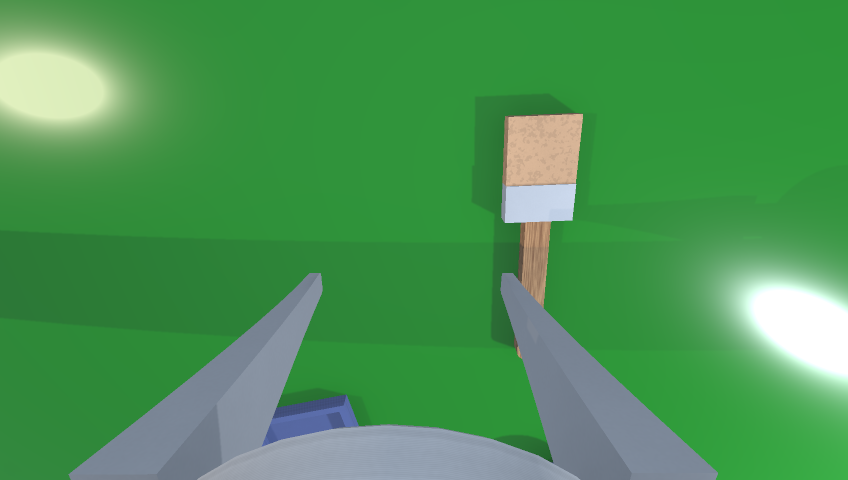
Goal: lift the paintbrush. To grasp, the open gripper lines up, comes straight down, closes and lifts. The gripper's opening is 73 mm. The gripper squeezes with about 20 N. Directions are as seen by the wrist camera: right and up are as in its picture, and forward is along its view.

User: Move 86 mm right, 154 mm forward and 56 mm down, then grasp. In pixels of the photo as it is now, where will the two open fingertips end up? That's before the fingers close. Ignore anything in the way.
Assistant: (478, 329) and (568, 329)

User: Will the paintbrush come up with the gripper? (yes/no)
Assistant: yes

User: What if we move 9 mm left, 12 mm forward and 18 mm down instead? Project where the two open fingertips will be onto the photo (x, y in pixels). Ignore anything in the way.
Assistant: (309, 320) and (476, 320)

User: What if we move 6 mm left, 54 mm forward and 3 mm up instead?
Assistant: (338, 265) and (471, 266)
